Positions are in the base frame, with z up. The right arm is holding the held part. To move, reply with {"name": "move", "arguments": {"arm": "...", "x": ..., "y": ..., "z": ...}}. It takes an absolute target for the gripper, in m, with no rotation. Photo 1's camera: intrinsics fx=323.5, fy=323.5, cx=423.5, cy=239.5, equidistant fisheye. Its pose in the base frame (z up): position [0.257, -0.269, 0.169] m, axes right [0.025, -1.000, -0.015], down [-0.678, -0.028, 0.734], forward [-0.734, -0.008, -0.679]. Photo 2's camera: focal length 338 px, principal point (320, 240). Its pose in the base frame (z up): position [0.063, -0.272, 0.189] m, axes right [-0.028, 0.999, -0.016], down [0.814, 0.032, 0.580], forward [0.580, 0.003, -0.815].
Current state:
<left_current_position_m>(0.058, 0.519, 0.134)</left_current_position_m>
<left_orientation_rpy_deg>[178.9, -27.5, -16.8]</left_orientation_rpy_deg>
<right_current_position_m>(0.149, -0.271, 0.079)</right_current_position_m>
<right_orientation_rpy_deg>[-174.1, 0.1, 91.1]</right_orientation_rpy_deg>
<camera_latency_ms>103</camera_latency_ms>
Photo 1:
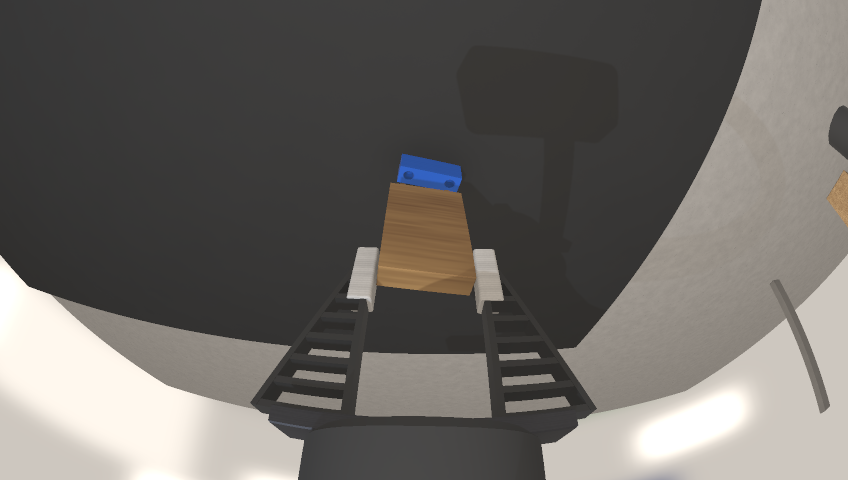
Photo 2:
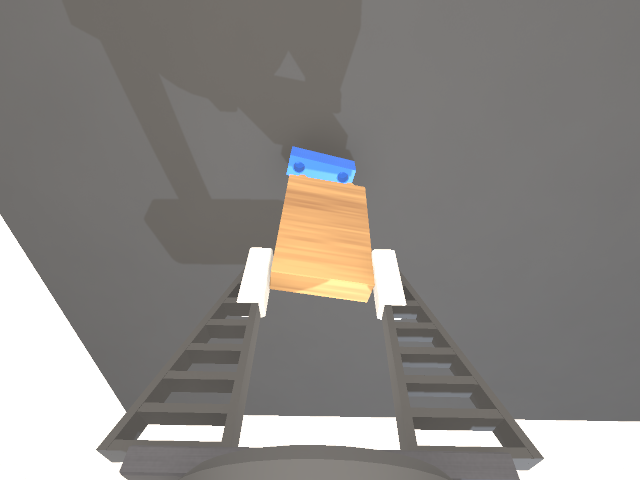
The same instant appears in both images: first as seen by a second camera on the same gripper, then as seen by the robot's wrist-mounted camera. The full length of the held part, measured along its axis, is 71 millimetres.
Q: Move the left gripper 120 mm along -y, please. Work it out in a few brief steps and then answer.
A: Now at (0.058, 0.519, 0.134)
Move by (0.000, -0.120, 0.000)
x: 0.058 + 0.000 = 0.058
y: 0.519 - 0.120 = 0.399
z: 0.134 + 0.000 = 0.134
Final answer: {"name": "move", "arguments": {"arm": "left", "x": 0.058, "y": 0.399, "z": 0.134}}
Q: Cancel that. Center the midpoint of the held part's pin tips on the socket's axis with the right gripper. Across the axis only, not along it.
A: {"name": "move", "arguments": {"arm": "right", "x": 0.148, "y": -0.274, "z": 0.079}}
